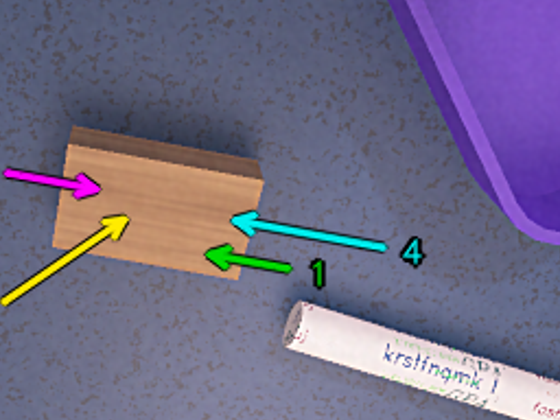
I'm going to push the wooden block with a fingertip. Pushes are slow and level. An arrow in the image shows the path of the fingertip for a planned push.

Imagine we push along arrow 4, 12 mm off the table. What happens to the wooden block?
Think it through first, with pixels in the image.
The push goes from (383, 247) to (235, 220).
In the image, it goes mostly left.
The center of mass is at (155, 203).
The push's line passes through the center of mass.
Pushing left, through the center of mass, slides it with almost no turn.
Answer: It slides along with almost no turn.
